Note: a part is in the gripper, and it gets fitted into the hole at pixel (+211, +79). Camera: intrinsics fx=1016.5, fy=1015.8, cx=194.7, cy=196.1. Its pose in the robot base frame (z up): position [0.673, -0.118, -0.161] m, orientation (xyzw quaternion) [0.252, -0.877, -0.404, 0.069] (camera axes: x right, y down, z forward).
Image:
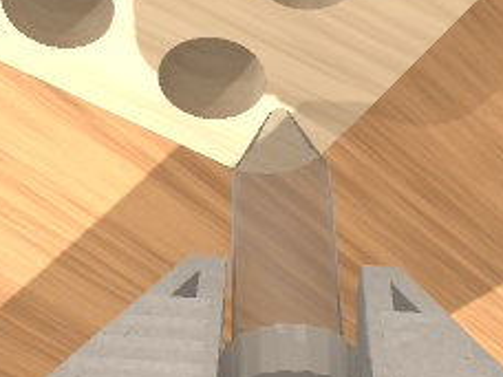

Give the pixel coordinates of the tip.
(279, 116)
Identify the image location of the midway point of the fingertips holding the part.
(292, 277)
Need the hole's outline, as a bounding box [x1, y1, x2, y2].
[157, 37, 266, 119]
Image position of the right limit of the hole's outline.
(266, 83)
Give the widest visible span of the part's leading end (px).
23
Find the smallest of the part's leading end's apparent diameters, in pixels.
17
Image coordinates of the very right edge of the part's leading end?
(290, 116)
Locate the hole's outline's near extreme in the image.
(213, 37)
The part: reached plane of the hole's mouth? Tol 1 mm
No
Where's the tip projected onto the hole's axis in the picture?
(210, 95)
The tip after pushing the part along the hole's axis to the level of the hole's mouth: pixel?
(279, 100)
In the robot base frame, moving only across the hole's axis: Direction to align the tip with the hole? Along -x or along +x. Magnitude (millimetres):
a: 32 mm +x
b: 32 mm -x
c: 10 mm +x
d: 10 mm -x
c
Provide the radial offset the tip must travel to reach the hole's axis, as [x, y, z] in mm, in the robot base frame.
[9.7, 2.0, 0.0]
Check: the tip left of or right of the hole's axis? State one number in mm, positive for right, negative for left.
9
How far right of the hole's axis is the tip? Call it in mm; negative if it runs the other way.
9
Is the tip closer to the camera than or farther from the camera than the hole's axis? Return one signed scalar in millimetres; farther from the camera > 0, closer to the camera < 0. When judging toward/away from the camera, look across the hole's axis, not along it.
3
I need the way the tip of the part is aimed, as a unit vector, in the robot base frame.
[0.05, 0.02, -1.00]
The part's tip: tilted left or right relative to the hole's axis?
Left
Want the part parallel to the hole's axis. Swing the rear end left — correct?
Yes
